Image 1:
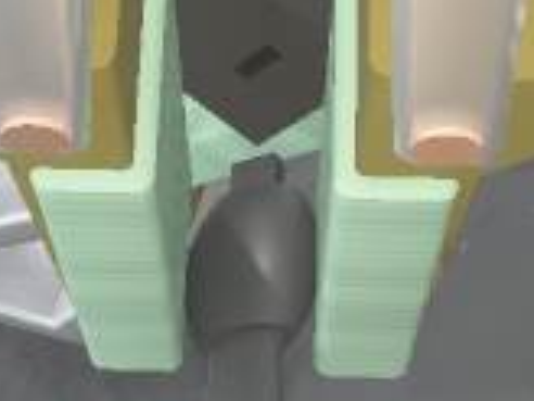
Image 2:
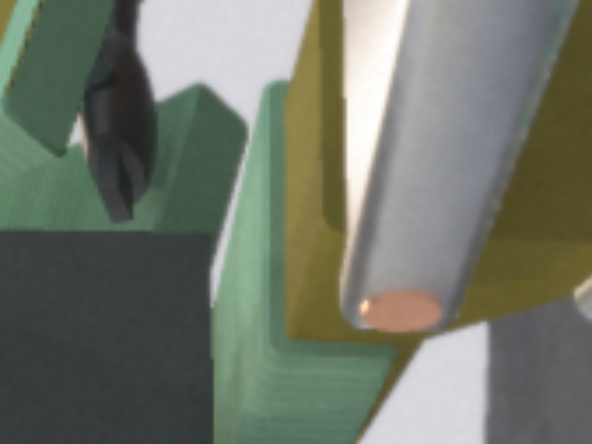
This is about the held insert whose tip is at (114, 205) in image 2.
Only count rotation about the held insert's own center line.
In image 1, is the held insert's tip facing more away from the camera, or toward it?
away

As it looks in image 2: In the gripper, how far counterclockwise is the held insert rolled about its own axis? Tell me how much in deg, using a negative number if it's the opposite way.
-25

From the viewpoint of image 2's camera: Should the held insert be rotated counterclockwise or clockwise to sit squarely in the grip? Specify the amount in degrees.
counterclockwise, 25 deg
